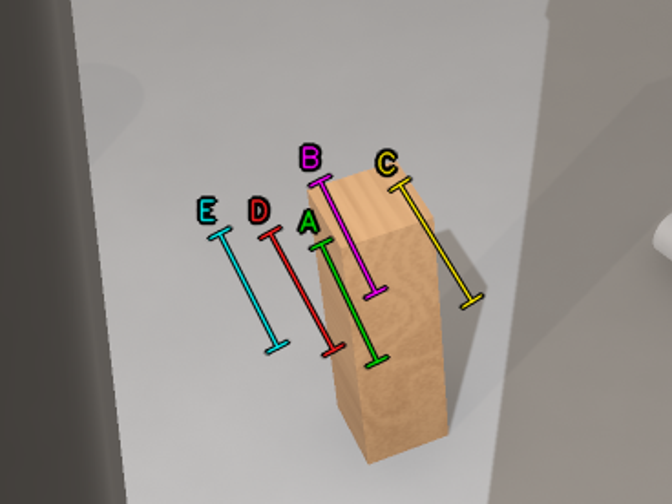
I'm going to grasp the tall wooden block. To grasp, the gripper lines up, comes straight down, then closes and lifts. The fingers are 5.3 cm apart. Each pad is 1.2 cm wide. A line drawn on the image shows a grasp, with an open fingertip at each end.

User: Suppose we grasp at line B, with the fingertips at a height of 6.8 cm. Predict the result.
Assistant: A finger hits the tall wooden block on the way in.
